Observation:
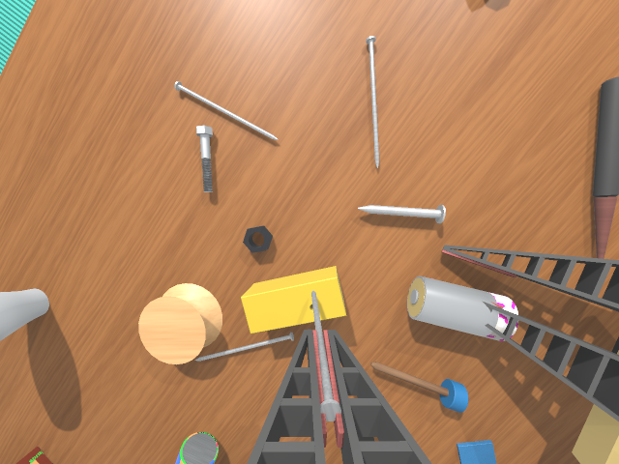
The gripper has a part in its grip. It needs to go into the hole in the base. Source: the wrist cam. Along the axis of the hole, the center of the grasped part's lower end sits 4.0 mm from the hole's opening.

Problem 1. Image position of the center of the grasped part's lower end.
(313, 290)
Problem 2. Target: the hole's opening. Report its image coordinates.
(313, 307)
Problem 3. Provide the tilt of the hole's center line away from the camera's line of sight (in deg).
23°
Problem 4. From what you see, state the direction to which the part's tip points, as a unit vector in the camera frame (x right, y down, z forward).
[-0.02, -0.18, 0.98]
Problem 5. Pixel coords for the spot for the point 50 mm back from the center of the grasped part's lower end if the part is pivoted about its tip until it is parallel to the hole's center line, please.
(304, 337)
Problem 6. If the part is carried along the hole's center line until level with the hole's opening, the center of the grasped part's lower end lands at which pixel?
(313, 288)
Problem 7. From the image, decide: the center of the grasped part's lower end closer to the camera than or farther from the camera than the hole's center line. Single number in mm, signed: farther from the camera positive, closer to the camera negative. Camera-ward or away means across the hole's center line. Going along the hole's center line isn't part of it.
-11.4
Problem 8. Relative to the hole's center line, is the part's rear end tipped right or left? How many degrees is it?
right, 8°
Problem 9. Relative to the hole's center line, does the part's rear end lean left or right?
right
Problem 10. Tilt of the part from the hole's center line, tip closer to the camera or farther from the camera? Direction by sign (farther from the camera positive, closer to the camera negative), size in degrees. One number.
-4
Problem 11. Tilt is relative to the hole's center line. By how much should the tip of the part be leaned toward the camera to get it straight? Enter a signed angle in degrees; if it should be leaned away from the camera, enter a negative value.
-4°
